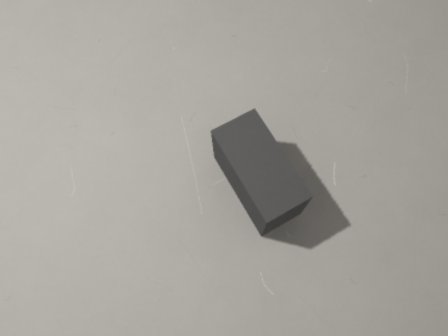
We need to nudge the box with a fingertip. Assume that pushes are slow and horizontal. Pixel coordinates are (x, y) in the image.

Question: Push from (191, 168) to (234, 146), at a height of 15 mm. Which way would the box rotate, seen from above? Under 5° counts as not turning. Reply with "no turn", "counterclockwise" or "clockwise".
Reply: clockwise
